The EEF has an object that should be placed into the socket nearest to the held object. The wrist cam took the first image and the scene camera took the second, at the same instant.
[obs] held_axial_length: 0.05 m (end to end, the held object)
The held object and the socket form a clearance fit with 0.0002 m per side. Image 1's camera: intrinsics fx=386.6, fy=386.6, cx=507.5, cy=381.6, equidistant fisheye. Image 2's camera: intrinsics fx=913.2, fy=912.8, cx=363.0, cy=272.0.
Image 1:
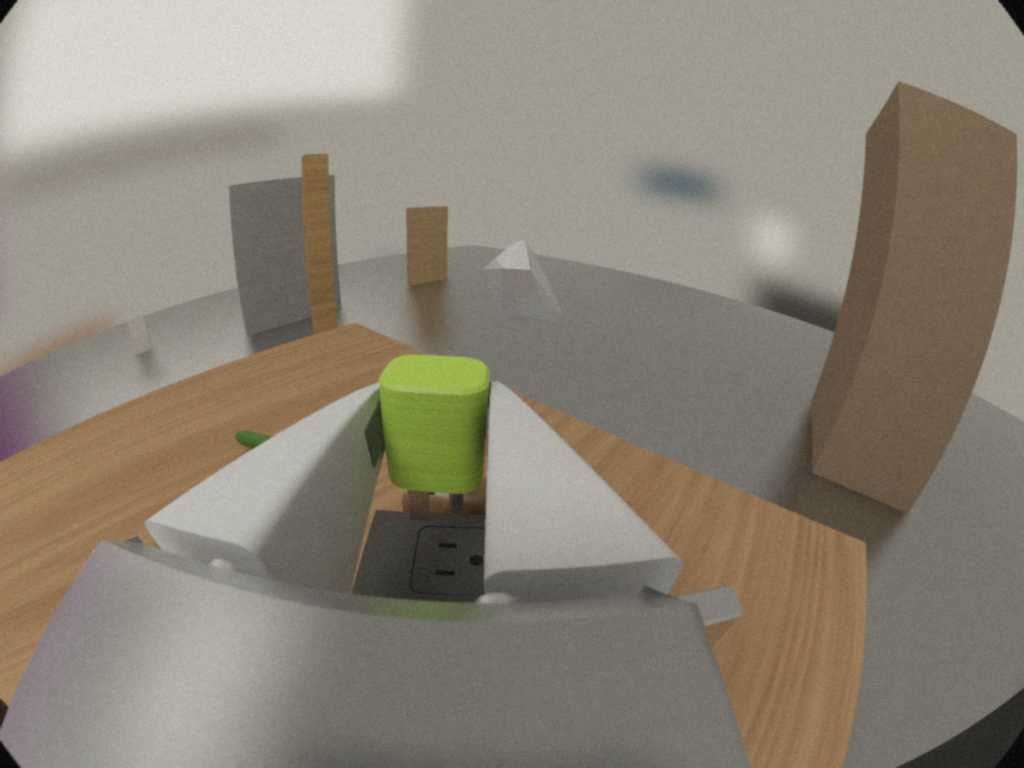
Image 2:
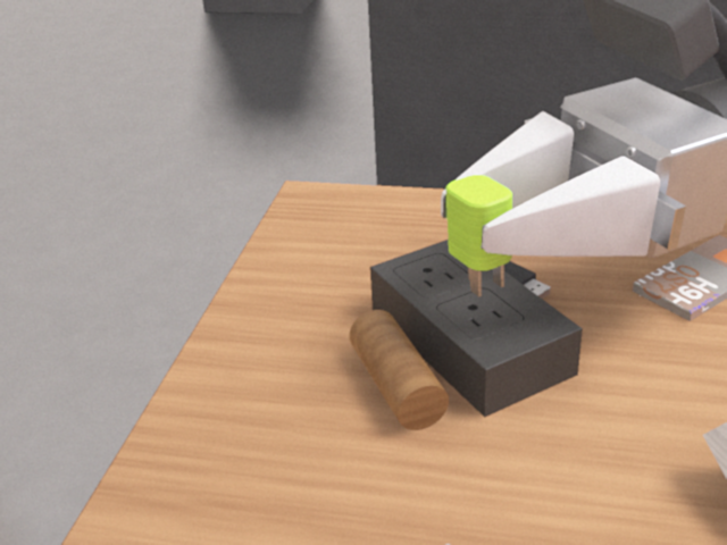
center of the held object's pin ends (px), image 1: [438, 507]
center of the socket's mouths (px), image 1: [460, 559]
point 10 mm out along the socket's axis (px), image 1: [459, 542]
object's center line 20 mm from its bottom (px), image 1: [436, 460]
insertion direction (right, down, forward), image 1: [-0.04, 0.89, 0.45]
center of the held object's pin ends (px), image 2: [480, 284]
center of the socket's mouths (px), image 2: [479, 312]
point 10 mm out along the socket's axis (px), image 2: [480, 295]
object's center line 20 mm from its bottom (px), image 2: [479, 247]
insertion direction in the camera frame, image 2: [0.05, 0.84, 0.54]
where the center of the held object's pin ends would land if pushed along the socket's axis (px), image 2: [480, 322]
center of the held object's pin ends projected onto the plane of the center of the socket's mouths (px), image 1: [442, 548]
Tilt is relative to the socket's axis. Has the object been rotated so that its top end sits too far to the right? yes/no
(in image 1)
yes
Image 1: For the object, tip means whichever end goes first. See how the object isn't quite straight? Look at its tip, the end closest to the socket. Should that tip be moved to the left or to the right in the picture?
Right
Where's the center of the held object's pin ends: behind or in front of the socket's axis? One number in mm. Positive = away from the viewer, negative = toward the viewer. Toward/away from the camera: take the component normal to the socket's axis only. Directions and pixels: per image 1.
5.7
